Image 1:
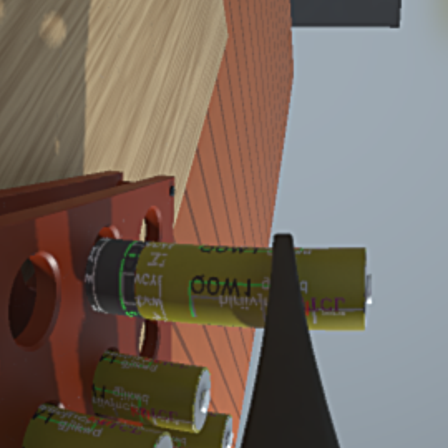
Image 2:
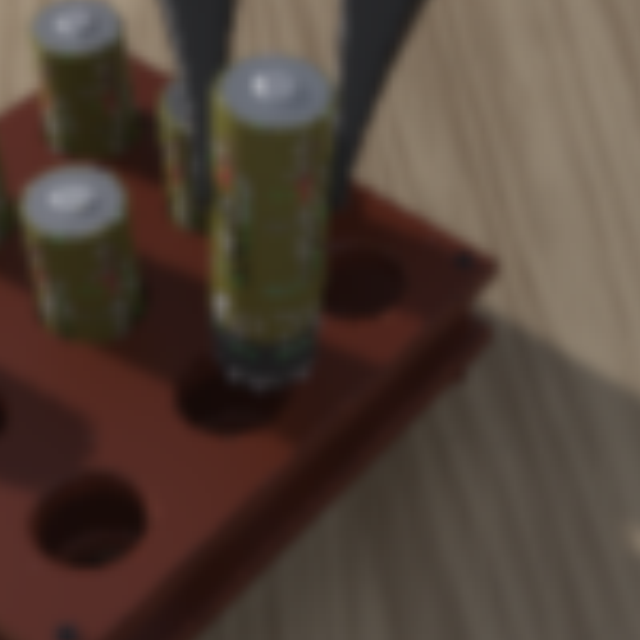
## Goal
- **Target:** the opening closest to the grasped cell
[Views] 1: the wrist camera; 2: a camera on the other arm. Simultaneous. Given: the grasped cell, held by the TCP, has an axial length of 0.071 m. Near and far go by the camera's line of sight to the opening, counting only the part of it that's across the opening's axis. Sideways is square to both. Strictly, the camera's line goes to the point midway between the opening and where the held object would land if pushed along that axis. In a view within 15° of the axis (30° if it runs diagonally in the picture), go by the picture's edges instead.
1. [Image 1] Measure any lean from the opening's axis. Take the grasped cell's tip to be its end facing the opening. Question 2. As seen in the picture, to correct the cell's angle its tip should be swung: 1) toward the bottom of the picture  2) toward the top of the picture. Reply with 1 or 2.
2

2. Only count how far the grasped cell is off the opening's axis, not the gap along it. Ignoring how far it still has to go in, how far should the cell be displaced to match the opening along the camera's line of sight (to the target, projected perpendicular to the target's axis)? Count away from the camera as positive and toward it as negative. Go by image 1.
+10.2 mm

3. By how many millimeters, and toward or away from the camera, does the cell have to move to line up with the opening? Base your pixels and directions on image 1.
10.2 mm away from the camera.

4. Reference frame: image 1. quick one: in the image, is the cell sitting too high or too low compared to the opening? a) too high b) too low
b

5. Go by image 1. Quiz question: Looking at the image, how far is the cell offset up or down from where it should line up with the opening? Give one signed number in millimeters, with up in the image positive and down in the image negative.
-3.2 mm

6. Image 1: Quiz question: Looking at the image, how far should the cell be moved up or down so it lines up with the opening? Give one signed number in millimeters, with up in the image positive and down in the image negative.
+3.2 mm

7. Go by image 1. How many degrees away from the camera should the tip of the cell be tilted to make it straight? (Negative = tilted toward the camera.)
-4°

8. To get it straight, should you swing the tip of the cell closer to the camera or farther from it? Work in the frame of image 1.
closer
